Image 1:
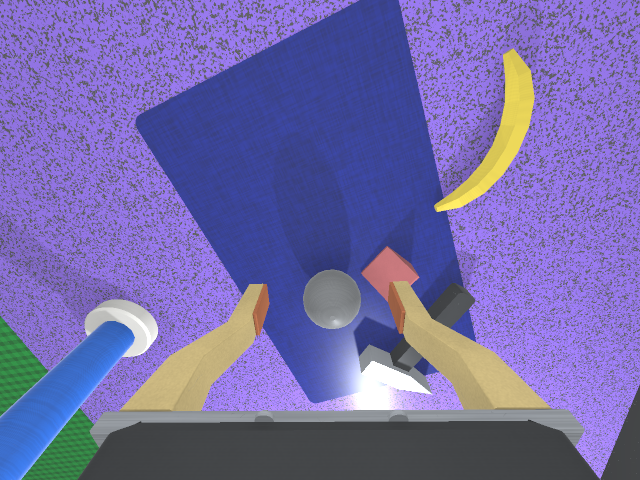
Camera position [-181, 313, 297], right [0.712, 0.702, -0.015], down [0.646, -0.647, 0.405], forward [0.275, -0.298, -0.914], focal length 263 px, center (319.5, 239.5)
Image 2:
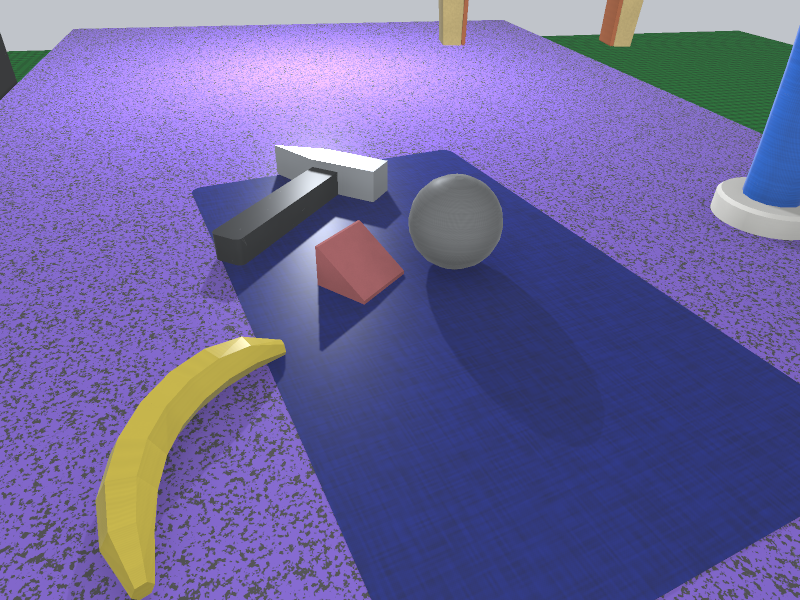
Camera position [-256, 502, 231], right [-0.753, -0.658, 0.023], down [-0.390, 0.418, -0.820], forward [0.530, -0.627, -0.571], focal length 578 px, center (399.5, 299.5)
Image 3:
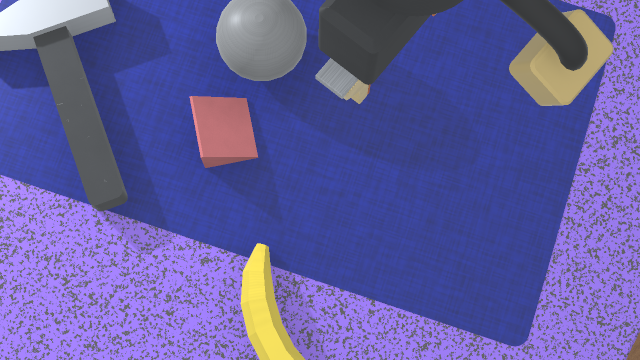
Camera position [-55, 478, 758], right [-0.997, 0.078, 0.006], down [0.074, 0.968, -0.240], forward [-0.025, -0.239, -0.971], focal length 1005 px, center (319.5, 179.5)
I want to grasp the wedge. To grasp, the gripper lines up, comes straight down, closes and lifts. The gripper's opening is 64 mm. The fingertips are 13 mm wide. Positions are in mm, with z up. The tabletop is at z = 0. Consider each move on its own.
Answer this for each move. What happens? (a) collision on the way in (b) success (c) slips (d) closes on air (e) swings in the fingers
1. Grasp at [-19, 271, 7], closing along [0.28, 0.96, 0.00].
c
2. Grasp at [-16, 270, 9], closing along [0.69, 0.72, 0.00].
c
